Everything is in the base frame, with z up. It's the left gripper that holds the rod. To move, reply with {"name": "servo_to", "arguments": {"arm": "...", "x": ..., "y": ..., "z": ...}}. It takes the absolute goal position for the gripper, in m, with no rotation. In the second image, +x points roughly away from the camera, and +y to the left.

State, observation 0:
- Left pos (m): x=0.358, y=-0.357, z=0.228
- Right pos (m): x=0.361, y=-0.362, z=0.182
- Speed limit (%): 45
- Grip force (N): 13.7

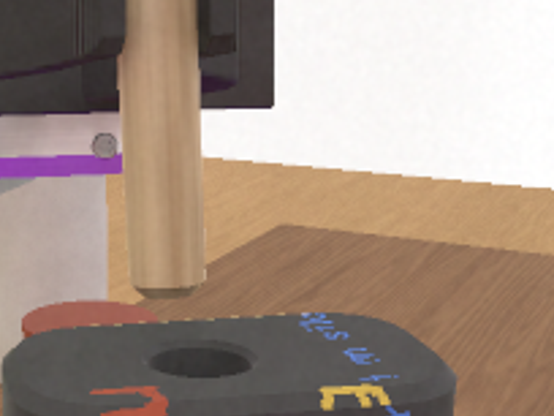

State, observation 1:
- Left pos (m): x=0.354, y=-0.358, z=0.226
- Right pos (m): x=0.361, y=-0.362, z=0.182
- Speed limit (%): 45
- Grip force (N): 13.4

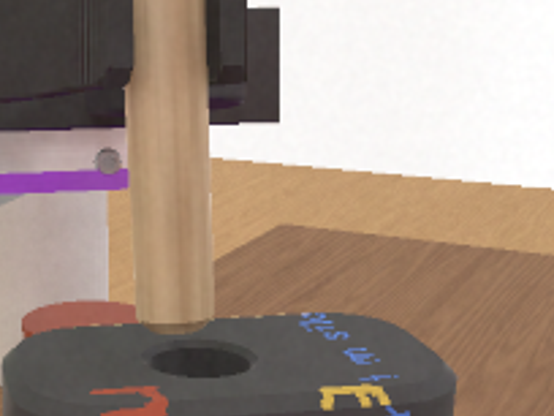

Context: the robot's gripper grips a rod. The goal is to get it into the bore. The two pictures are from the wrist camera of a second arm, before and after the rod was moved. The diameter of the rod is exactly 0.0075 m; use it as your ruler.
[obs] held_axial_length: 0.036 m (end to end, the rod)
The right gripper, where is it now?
x=0.361, y=-0.362, z=0.182
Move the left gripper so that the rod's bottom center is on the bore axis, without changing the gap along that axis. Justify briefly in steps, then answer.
Now at x=0.354, y=-0.358, z=0.226
Move by x=0.001, y=-0.002, z=0.000
x: 0.354 + 0.001 = 0.355
y: -0.358 - 0.002 = -0.360
z: 0.226 + 0.000 = 0.226
Answer: {"name": "servo_to", "arguments": {"arm": "left", "x": 0.355, "y": -0.360, "z": 0.226}}
